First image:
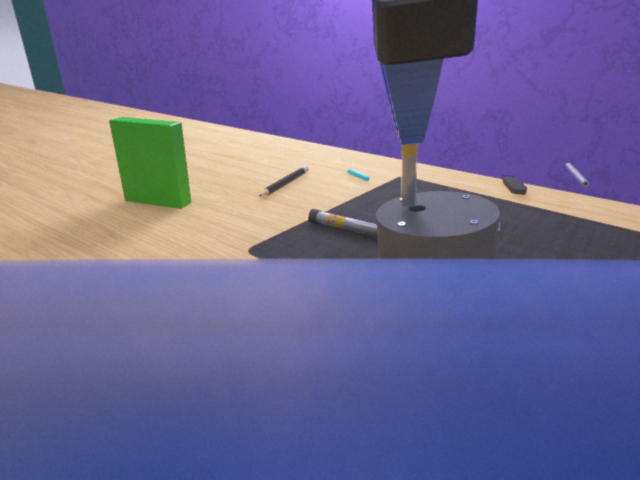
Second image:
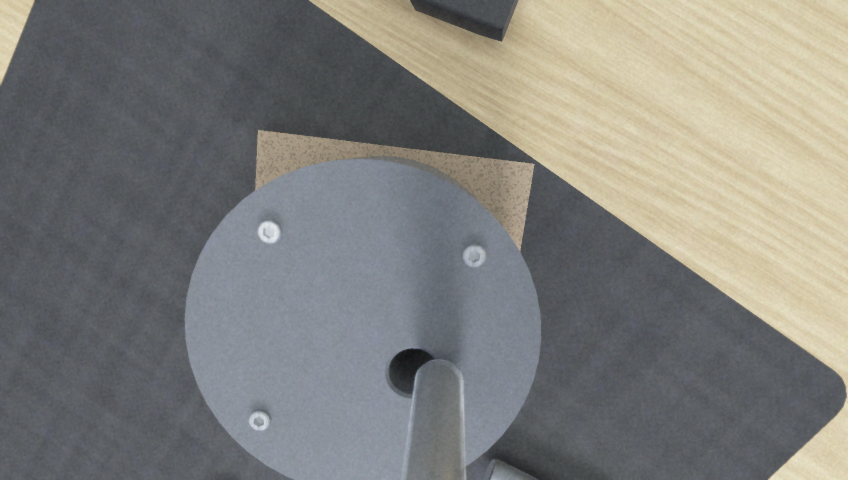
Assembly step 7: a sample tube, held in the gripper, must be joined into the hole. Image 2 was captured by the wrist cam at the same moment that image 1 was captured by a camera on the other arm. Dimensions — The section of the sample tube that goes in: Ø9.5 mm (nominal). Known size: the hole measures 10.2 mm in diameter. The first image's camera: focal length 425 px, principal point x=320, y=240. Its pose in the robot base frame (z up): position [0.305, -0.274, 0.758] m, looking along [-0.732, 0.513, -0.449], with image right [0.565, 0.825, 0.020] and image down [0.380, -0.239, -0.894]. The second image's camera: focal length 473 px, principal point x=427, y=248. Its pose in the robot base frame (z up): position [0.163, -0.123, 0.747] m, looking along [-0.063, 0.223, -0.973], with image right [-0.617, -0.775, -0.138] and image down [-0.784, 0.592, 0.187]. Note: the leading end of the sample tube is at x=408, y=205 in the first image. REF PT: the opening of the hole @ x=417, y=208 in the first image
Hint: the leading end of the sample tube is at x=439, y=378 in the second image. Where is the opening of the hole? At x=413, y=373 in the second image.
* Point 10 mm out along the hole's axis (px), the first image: x=416, y=193
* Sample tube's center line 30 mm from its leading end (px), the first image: x=409, y=156
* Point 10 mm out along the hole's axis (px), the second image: x=411, y=398
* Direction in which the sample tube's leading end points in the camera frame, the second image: [0.06, -0.33, 0.94]
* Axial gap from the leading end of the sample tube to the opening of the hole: 2.7 mm
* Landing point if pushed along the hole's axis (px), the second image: x=438, y=371
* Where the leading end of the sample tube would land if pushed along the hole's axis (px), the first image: x=408, y=209
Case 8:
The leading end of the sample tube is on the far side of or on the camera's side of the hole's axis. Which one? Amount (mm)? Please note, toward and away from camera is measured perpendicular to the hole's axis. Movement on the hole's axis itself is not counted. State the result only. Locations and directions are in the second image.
Camera's side, 0.3 mm
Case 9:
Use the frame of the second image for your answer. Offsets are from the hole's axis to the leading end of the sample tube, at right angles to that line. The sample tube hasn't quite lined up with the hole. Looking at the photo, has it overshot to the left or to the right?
It has overshot to the right.
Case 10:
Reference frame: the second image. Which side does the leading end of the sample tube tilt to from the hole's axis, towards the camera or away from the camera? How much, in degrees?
Towards, 7.4°
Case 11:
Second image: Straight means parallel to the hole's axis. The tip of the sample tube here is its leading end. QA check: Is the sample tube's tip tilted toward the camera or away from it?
The tip is tilted 7.4° toward the camera.
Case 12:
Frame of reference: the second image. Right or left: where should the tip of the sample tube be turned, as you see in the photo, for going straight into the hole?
left
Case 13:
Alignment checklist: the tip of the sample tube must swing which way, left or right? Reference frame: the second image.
left
